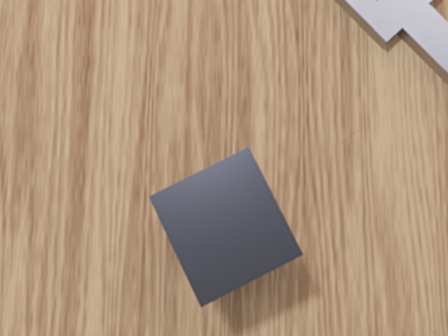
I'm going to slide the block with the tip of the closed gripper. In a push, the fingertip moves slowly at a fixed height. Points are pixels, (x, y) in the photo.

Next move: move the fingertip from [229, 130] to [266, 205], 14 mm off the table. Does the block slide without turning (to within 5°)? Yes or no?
No
